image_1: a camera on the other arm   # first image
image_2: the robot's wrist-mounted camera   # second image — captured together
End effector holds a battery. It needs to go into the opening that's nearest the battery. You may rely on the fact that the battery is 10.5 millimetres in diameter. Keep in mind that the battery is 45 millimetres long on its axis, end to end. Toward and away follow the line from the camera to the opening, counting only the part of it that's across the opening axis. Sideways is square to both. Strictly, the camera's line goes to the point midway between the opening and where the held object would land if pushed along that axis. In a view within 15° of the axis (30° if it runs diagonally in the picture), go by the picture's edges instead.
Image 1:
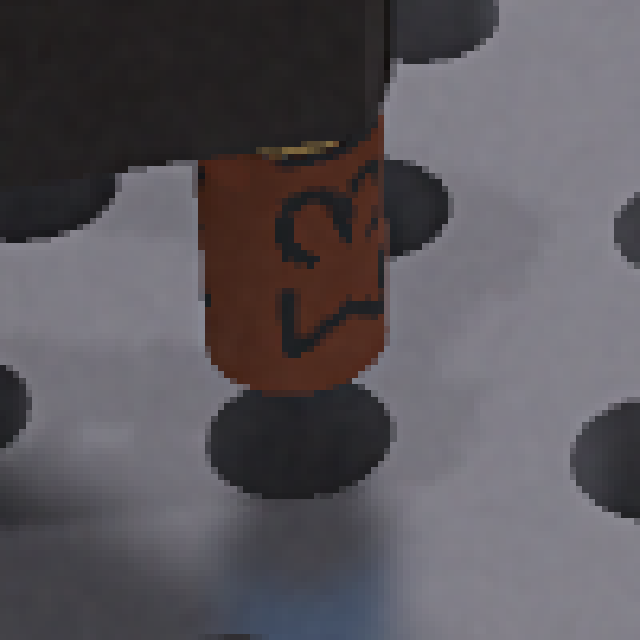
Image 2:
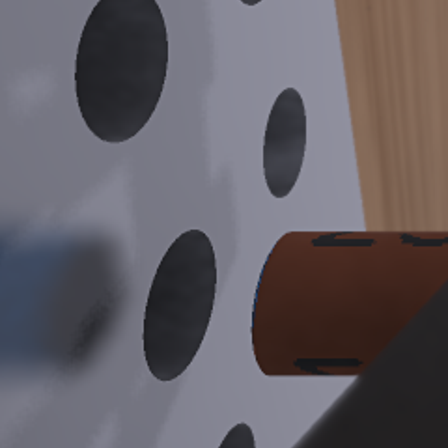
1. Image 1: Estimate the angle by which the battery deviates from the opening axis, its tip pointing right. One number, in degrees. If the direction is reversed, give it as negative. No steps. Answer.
0
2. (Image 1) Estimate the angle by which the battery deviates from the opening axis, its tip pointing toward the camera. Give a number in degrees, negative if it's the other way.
0
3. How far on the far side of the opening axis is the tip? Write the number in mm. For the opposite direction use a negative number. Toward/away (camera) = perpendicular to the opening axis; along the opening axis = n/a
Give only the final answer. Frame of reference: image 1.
0.0
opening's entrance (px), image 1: (300, 436)
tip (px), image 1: (297, 339)
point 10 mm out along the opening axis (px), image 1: (294, 306)
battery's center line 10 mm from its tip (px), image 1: (291, 204)
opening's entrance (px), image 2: (182, 302)
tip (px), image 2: (278, 301)
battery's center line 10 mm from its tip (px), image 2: (404, 301)
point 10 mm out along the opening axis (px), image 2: (308, 302)
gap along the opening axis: 7.5 mm
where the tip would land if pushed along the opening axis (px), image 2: (183, 301)
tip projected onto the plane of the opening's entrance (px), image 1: (302, 436)
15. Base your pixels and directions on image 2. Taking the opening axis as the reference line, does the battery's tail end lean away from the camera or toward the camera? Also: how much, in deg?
0°
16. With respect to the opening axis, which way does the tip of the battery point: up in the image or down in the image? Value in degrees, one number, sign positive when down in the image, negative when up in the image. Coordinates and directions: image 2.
0
